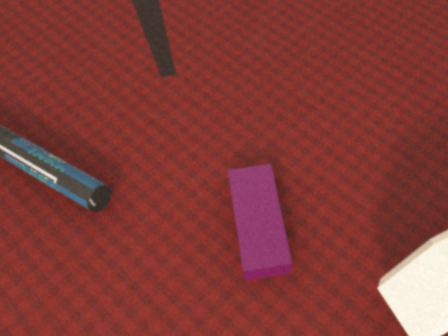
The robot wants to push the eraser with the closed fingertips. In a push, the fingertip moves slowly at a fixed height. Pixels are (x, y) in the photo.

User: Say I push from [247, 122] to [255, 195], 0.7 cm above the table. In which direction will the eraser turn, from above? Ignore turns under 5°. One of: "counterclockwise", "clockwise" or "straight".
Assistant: straight
